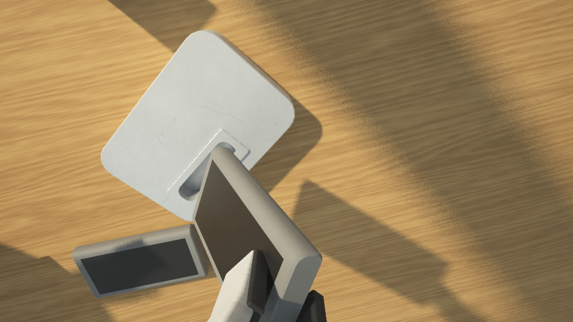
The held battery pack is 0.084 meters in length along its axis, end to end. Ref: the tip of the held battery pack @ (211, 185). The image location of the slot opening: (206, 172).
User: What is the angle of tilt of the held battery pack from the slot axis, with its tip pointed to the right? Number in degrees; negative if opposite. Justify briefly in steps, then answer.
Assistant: Tip at (211, 185)
50 mm back along its center line: (247, 245)
If it were straight, that would be at (195, 248)
The difference has a component of 50.3 px to the right
At about 2.6 px/mm, that's 50.3 / 2.6 = 19.3 mm
Its rear end leans asin(19.3 / 50) = 23° that way, so its tip points to the left
=> -23

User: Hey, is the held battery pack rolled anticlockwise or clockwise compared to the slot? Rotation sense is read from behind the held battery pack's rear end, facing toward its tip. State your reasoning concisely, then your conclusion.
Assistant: Across its tip, its midline runs from (202, 185) to (219, 186)
Matched to the slot, that would run from (203, 182) to (218, 189)
So it's rolled about 22° anticlockwise
=> anticlockwise

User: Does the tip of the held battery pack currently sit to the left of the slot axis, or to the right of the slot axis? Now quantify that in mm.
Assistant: right, 4.4 mm

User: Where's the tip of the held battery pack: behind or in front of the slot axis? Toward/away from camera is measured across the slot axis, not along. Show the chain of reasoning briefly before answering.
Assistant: Tip at (211, 185), slot at (206, 172)
Gap along the axis ≈ 28.2 mm
Pushed straight in, it lands at (217, 163)
Its miss has a component of 11.1 px toward the viewer
Scale that way ≈ 1.5 px/mm
Offset = 11.1 / 1.5 = 7.4 mm
=> in front

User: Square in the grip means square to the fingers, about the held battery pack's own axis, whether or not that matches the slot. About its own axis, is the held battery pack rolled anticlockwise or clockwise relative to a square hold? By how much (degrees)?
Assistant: anticlockwise, 25°
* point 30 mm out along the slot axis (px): (198, 197)
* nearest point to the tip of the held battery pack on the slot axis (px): (199, 195)
